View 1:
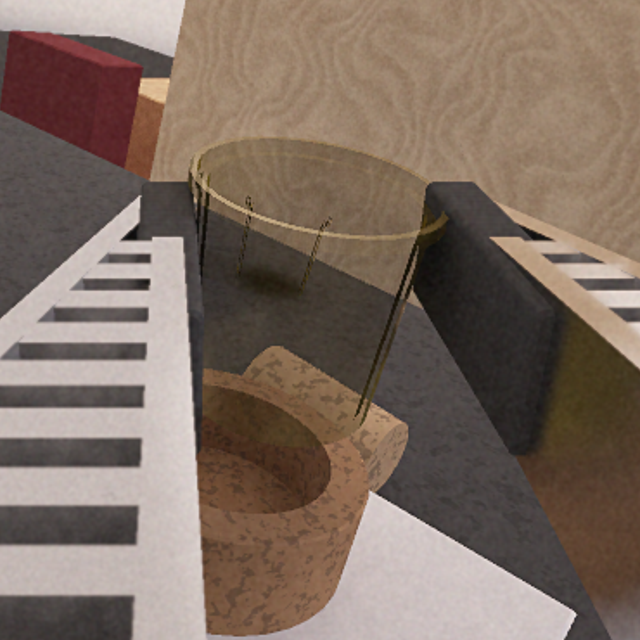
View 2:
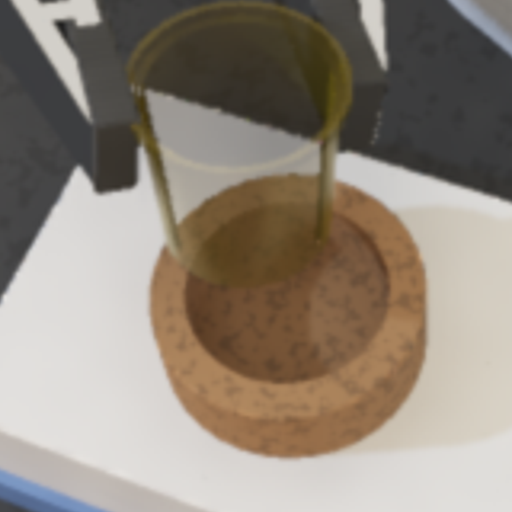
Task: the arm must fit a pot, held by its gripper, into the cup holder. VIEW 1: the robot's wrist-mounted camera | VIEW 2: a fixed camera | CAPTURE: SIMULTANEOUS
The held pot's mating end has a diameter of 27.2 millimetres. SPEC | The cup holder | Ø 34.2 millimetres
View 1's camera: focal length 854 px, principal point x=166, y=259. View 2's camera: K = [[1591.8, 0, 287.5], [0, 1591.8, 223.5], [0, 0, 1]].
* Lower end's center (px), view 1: x=274, y=385
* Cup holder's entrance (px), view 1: x=225, y=441
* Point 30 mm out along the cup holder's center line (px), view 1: x=270, y=269
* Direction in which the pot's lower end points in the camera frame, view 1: [-0.12, 0.88, 0.45]
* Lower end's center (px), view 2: x=247, y=218
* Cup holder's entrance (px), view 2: x=286, y=290
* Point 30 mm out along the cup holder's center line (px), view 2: x=271, y=194
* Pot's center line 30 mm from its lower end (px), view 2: x=237, y=92
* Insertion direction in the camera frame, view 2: [0.07, 0.51, 0.86]
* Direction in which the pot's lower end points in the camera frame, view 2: [0.03, 0.60, 0.80]
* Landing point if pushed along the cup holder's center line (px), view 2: x=255, y=264
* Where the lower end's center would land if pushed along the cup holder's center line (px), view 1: x=250, y=469
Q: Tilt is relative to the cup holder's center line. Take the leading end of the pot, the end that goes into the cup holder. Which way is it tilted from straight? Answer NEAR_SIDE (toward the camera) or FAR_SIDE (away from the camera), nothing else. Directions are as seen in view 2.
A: NEAR_SIDE
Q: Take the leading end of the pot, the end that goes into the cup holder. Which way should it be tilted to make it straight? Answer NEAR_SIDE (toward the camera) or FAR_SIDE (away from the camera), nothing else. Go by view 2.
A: FAR_SIDE
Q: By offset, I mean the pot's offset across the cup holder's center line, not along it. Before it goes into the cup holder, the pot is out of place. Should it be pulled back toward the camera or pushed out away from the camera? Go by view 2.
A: Pulled back
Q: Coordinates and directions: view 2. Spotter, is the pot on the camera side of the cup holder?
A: No
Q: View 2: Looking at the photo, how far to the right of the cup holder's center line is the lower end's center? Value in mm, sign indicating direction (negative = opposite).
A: -4.4
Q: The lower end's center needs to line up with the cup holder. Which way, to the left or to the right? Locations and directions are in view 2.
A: Right
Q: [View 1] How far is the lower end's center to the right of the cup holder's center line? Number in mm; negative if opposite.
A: +4.9
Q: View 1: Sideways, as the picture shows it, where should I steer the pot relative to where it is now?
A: Further left
